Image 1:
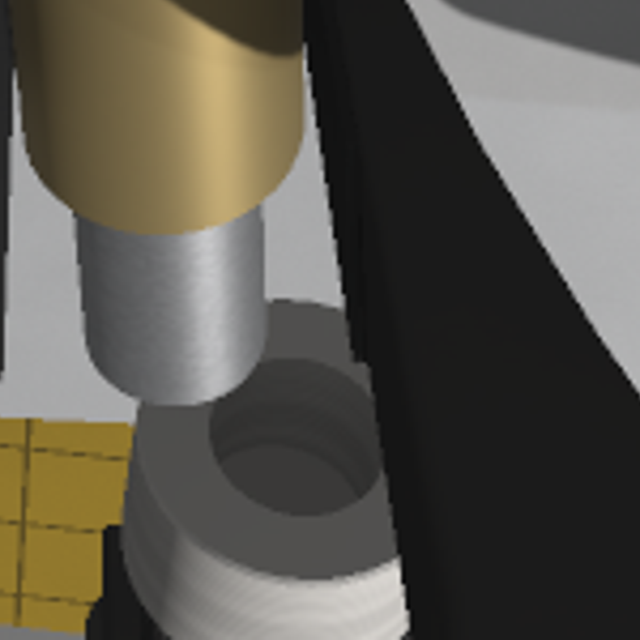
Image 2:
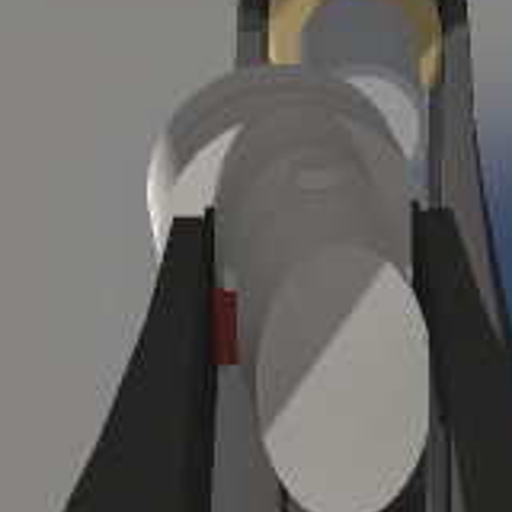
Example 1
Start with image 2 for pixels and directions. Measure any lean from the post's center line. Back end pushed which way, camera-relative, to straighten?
Away from the camera.
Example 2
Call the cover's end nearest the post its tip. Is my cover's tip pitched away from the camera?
Yes.
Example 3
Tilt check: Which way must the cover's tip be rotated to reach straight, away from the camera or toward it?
The tip must be rotated 3° toward the camera.
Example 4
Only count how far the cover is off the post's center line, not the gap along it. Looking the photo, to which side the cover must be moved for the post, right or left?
Right
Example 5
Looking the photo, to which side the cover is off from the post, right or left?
Left
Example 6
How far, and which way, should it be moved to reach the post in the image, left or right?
7.1 mm right
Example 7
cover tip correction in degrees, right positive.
7
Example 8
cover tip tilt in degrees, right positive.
-7
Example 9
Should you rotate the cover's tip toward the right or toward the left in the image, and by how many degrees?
Toward the right, 7°
